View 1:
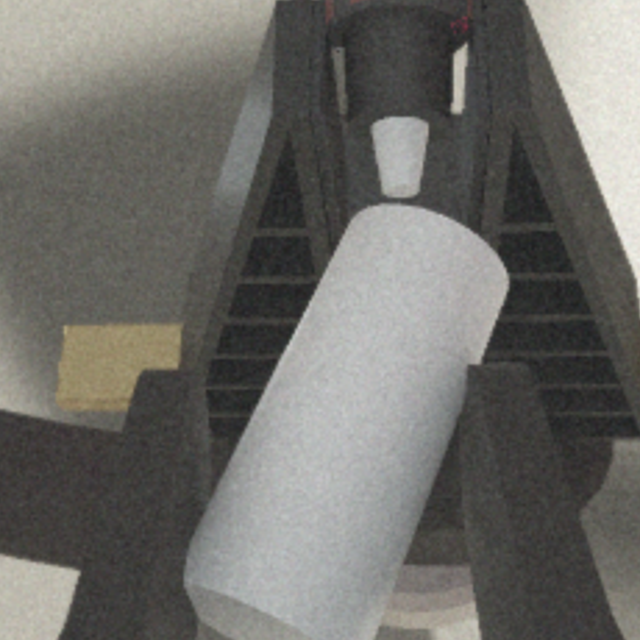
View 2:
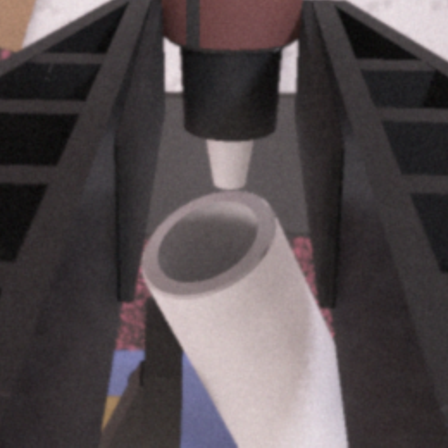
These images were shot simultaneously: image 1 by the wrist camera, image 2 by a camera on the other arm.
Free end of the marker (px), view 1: [400, 191]
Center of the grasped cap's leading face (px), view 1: [427, 257]
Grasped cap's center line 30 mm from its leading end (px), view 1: [292, 562]
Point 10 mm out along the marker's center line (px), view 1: [402, 296]
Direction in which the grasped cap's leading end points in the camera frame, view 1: [0.41, -0.75, 0.52]
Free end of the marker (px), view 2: [229, 183]
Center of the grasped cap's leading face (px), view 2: [207, 240]
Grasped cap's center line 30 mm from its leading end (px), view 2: [298, 418]
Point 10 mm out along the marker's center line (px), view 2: [228, 269]
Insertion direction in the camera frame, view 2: [0.01, -0.98, -0.17]
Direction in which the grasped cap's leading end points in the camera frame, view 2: [-0.37, -0.83, -0.42]
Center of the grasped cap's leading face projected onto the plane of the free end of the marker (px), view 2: [207, 186]
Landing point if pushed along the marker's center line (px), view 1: [425, 194]

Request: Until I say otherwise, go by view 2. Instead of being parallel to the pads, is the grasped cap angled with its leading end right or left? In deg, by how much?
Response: Left, 24°

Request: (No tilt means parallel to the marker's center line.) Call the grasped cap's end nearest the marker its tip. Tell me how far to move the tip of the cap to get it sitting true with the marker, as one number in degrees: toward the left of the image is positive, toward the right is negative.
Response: -22°

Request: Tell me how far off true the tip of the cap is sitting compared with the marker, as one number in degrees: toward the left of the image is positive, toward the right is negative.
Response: 22°

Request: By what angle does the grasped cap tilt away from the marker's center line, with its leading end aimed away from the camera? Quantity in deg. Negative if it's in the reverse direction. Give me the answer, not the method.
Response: -17

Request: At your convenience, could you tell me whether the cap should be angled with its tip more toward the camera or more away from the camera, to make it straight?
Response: Away

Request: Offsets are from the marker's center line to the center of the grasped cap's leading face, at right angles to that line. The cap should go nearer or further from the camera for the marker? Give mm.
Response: Further, 1.0 mm.

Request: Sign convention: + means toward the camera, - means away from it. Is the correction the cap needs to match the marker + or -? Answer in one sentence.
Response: The correction is -.

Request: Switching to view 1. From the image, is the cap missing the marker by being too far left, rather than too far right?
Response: No

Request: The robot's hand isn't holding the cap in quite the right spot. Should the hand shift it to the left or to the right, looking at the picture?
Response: It should shift it to the left.
